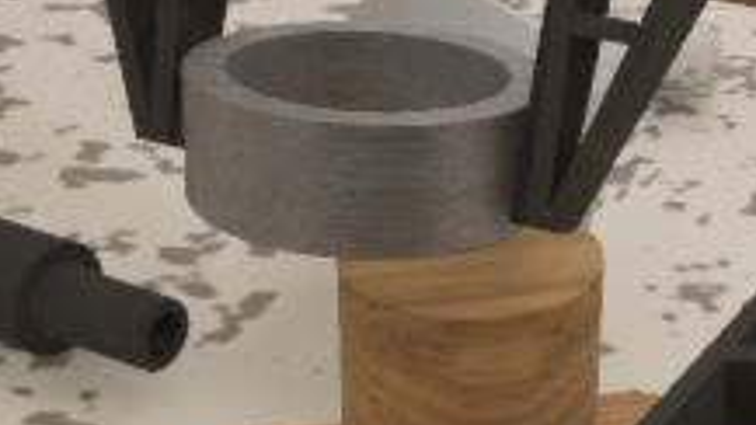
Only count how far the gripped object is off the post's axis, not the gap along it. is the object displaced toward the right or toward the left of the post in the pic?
toward the left
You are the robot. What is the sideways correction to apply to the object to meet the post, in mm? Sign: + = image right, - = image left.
+9.5 mm
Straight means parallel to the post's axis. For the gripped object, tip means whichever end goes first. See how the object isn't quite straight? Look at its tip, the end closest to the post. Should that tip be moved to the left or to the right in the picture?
Right
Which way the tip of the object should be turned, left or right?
It should be turned to the right.
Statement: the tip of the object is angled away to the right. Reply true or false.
false
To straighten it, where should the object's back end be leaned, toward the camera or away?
It should be leaned toward the camera.
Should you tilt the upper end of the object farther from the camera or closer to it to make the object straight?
closer
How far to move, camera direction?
4.7 mm toward the camera.
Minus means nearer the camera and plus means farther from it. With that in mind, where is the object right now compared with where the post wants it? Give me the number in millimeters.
+4.7 mm
